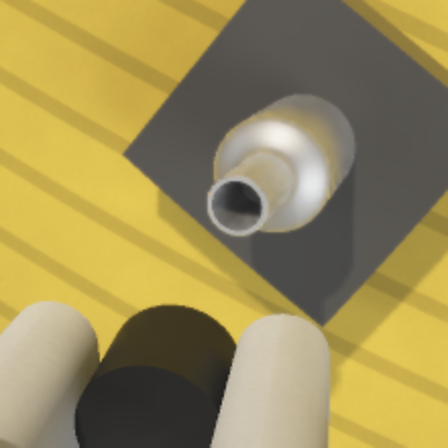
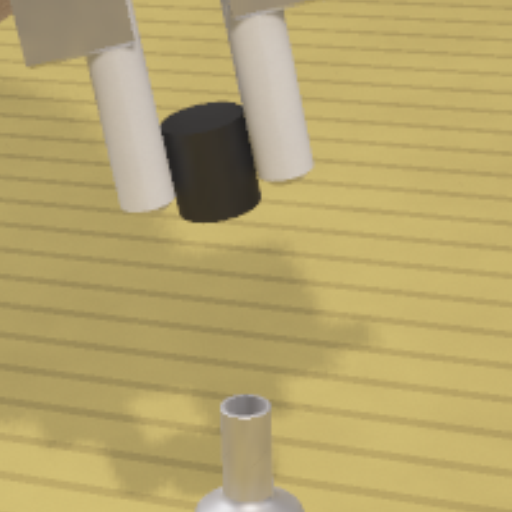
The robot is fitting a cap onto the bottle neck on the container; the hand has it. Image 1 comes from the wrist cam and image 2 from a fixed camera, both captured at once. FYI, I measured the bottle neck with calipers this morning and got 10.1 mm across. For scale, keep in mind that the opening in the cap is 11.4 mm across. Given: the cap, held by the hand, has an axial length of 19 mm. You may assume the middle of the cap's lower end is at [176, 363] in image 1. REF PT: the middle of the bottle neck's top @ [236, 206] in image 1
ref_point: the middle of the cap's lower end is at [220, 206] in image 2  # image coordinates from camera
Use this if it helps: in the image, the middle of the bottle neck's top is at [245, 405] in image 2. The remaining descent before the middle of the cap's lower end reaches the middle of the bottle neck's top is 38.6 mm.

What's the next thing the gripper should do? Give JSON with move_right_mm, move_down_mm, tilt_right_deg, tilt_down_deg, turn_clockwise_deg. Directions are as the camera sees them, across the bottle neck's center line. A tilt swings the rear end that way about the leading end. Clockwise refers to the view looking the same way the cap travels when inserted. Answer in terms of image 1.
{"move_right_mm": -2.3, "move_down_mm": -11.1, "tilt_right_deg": -9, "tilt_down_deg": -1, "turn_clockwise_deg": 0}
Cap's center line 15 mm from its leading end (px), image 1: [155, 417]
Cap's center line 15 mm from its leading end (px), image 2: [205, 136]
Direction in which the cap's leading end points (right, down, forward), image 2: [0.26, 0.89, 0.37]
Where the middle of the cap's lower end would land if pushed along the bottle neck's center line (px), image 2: [227, 381]
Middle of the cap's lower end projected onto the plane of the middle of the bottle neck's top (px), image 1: [251, 273]
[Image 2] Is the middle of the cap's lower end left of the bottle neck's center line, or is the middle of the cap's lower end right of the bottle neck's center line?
Left
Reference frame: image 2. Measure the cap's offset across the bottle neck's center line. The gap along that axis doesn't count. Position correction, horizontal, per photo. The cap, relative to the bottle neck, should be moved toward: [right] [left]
Right
